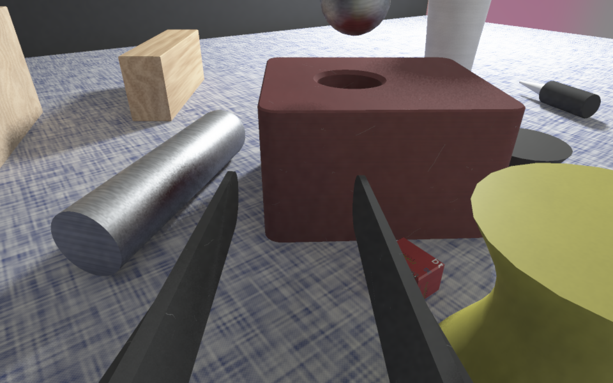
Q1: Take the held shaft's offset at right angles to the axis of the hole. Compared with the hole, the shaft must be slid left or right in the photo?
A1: Left

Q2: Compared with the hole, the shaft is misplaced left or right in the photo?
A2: Right

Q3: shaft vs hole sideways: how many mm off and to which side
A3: 1.9 mm, right

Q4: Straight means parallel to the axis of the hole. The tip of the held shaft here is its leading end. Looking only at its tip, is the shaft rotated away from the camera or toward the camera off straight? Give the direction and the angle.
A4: Away from the camera, 2°

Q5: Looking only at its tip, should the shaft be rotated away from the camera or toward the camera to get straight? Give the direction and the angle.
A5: Toward the camera, 2°

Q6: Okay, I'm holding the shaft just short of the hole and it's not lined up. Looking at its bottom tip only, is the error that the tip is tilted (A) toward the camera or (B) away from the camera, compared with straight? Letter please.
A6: B

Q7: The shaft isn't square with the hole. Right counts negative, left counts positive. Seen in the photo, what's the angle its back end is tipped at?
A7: 6°
